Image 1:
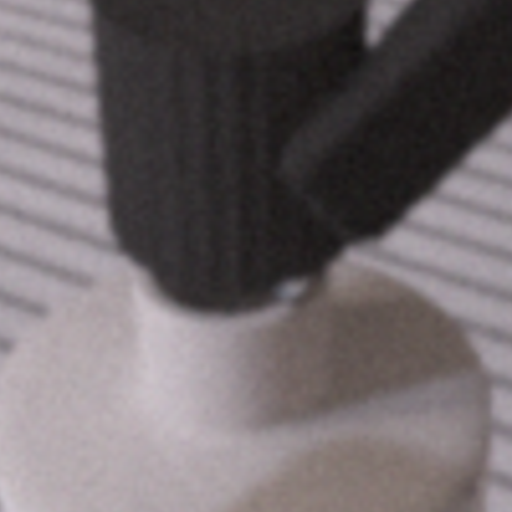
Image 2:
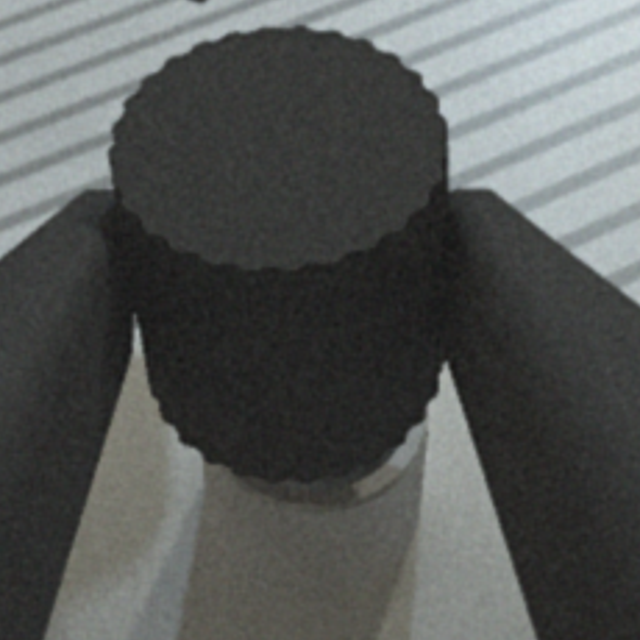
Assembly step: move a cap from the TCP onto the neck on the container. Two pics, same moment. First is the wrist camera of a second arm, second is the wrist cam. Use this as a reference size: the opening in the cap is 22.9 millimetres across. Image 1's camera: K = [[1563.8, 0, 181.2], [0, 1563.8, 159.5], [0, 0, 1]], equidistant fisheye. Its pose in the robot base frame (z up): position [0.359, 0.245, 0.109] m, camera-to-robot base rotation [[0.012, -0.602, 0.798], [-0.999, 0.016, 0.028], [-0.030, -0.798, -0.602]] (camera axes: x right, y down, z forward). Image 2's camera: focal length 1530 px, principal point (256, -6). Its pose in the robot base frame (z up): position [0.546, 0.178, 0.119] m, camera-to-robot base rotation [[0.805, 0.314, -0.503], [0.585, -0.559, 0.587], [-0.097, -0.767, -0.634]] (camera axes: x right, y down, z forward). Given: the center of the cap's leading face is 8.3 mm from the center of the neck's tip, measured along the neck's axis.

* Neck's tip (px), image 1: (230, 265)
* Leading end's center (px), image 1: (235, 211)
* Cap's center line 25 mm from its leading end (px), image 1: (229, 6)
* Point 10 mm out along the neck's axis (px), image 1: (225, 190)
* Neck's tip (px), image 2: (314, 406)
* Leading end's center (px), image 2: (294, 352)
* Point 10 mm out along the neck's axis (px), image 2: (314, 341)
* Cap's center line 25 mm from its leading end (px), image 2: (279, 163)
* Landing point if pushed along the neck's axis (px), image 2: (294, 405)
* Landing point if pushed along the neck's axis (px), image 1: (239, 273)
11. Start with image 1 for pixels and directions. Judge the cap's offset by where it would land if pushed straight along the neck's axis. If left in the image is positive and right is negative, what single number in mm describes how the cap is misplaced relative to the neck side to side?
-0.9 mm
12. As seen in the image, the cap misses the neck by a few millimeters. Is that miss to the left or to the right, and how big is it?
To the right, 0.9 mm
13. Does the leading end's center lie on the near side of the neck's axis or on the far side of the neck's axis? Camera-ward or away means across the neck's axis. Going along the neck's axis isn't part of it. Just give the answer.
Near side
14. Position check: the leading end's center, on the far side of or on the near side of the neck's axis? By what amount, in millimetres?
Near side, 1.6 mm
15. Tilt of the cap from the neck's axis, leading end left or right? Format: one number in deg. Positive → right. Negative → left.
-1
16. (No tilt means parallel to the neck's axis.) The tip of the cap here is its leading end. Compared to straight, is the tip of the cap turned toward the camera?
No
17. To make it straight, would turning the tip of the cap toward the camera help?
Yes
